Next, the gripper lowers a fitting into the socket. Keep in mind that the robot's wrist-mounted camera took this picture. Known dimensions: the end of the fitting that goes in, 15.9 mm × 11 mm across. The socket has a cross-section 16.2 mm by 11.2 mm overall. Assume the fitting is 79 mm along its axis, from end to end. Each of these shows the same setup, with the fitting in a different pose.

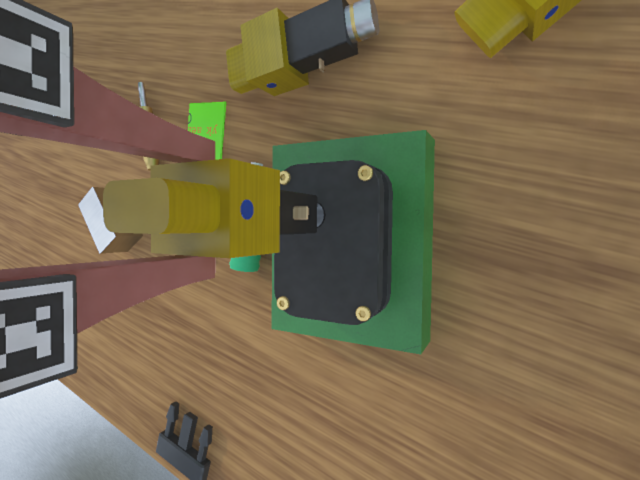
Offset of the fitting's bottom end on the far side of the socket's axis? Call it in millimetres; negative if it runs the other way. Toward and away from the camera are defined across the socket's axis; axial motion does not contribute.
0.0
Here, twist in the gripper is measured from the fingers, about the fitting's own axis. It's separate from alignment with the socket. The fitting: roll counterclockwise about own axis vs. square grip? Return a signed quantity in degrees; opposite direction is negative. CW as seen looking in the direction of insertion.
0
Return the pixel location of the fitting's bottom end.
(307, 215)
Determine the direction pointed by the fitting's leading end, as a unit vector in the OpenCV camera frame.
[0.46, -0.03, 0.89]
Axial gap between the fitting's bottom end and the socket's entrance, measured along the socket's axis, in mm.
0.4 mm

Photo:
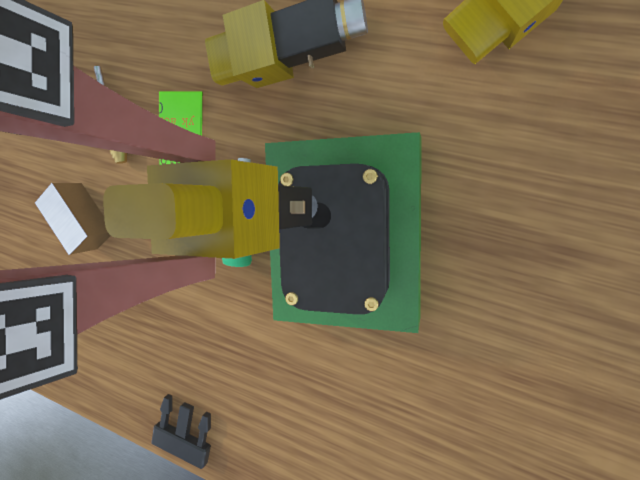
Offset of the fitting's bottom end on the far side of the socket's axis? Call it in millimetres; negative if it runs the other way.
1.9
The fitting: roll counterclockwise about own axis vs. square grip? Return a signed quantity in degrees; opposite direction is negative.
0
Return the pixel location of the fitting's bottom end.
(300, 206)
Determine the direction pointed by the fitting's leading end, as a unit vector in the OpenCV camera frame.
[0.41, -0.09, 0.91]
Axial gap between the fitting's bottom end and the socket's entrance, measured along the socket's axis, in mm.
7.5 mm

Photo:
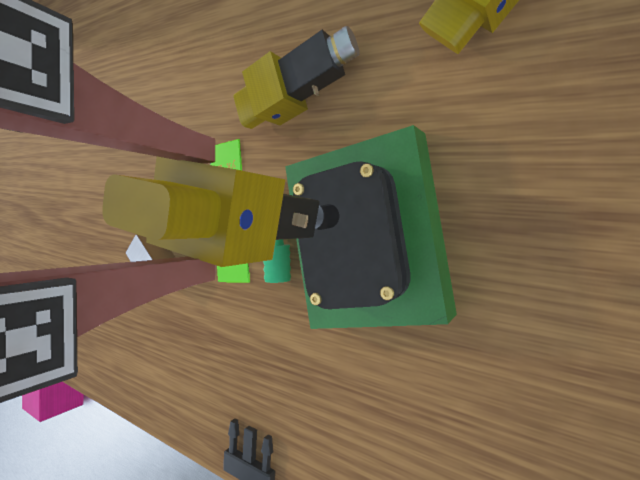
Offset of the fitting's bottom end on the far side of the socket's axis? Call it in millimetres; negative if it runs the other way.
-4.7
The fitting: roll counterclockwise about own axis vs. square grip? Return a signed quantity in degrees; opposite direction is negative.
-11
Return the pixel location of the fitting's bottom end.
(307, 214)
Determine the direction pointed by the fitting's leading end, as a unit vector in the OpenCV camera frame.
[0.46, -0.03, 0.89]
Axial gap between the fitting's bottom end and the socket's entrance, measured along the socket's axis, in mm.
21.8 mm

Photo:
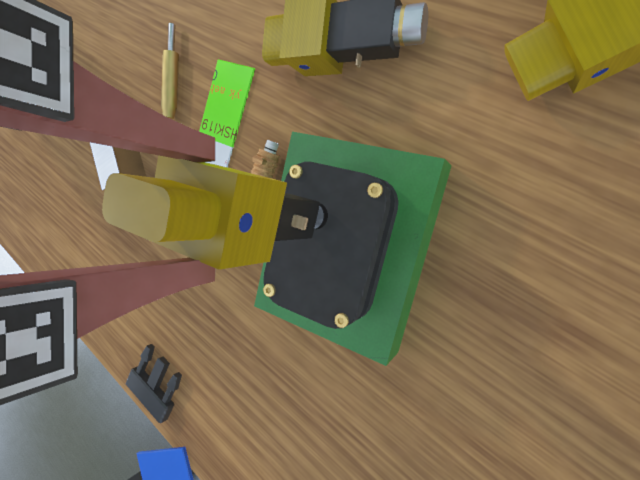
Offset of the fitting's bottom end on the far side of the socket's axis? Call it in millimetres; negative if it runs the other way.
-0.1
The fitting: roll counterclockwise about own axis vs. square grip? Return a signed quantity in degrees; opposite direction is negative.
-14
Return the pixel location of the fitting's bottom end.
(307, 214)
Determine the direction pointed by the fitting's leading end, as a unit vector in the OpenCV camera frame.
[0.46, -0.03, 0.89]
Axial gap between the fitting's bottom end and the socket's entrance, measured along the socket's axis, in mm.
3.2 mm

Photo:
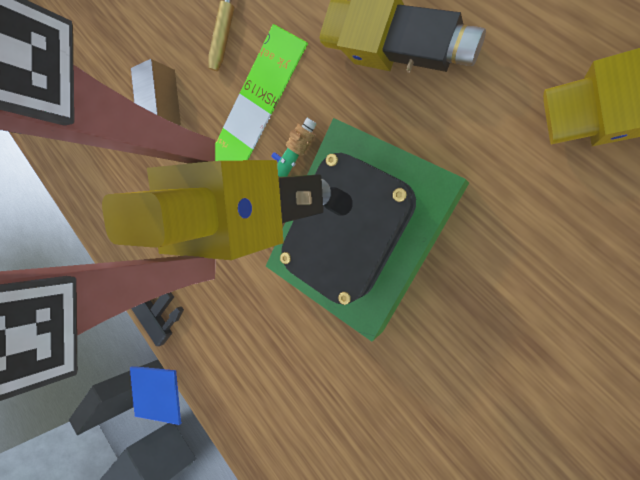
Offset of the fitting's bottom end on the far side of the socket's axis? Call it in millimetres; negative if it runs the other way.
-0.8
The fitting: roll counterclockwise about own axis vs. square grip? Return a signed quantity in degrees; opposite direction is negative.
0
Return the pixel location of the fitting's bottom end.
(314, 192)
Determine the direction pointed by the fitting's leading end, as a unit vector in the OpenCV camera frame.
[0.51, -0.18, 0.84]
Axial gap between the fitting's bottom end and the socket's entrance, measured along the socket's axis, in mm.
25.6 mm
